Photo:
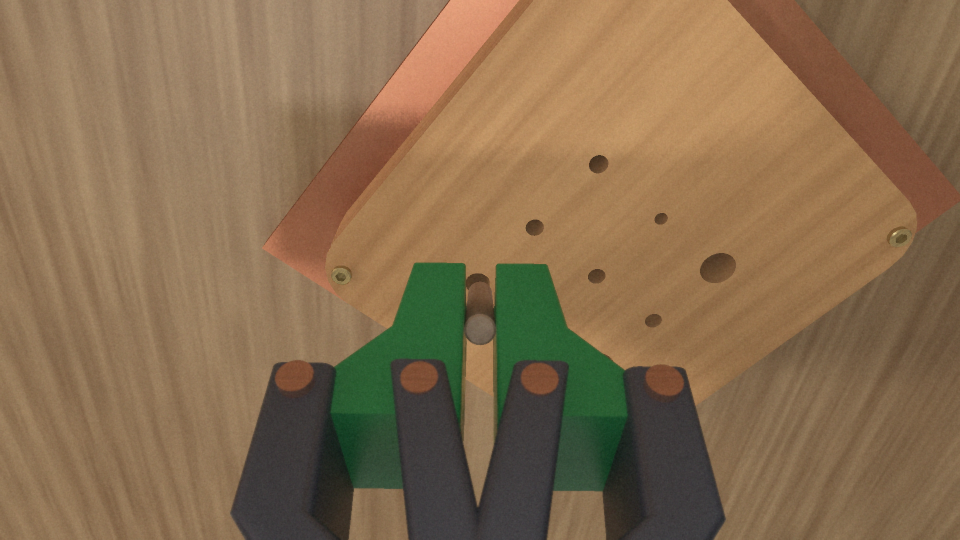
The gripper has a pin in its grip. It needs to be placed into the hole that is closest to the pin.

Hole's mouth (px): (477, 284)
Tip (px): (480, 293)
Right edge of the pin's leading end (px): (491, 293)
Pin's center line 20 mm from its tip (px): (480, 314)
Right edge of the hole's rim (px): (490, 284)
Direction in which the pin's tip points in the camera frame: [0.00, -0.13, 0.99]
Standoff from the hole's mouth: 10.9 mm
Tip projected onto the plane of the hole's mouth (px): (480, 263)
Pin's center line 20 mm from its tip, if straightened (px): (479, 360)
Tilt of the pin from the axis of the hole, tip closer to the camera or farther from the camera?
Farther
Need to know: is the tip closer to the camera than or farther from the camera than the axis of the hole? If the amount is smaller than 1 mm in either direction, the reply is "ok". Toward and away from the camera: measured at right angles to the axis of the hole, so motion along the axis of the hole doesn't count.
Closer
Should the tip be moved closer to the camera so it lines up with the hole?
No
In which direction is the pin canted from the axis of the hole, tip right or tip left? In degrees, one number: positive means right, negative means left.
0
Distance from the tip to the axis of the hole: 5.0 mm
